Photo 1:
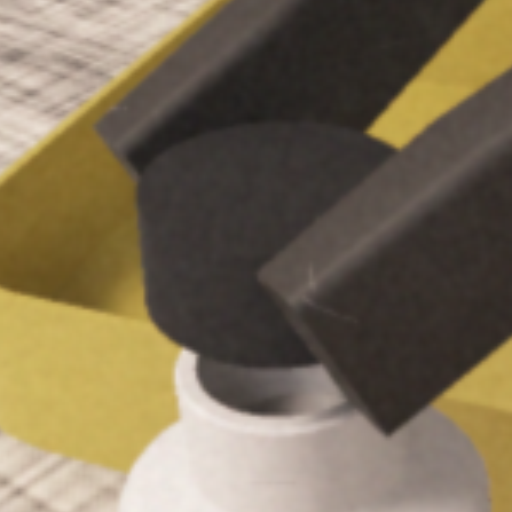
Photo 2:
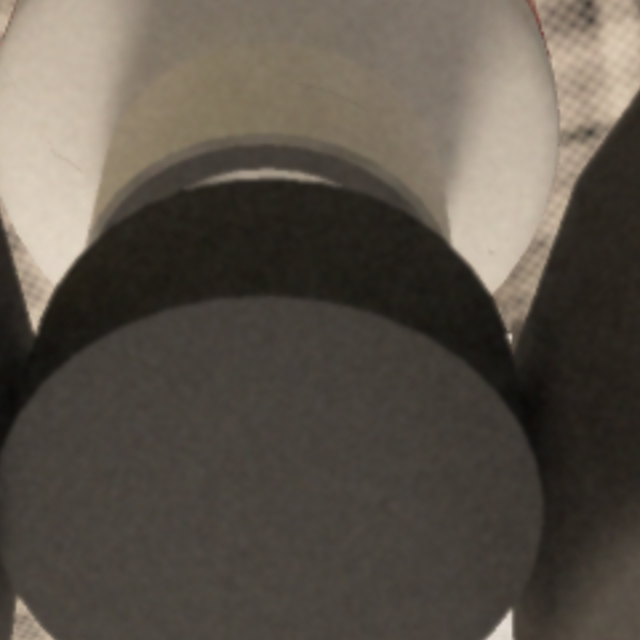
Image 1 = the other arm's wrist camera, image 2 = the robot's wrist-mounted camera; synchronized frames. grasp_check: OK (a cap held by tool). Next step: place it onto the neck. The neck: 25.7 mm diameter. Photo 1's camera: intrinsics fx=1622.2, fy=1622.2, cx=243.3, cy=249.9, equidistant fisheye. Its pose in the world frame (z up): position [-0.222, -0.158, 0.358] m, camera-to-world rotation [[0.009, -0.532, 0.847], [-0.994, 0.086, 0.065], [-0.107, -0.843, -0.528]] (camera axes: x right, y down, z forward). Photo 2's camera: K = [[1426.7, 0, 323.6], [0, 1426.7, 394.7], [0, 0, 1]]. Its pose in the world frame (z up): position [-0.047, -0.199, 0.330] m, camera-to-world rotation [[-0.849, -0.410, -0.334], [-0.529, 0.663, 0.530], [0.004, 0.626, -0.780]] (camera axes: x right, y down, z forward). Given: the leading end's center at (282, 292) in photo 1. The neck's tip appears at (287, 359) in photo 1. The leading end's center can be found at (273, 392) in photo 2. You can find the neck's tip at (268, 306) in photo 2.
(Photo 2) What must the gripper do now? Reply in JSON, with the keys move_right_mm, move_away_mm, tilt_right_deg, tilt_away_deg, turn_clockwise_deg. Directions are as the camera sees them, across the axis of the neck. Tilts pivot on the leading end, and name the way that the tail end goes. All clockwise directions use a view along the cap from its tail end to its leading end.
{"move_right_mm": -0.6, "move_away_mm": 0.0, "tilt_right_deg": 0, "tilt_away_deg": 4, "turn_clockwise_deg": 0}
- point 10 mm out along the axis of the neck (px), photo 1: (279, 285)
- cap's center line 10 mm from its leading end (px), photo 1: (279, 212)
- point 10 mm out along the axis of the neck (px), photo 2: (264, 398)
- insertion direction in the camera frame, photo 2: [0.00, -0.63, 0.78]
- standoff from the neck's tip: 9 mm
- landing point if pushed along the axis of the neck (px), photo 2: (276, 306)
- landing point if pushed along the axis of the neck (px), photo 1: (290, 361)
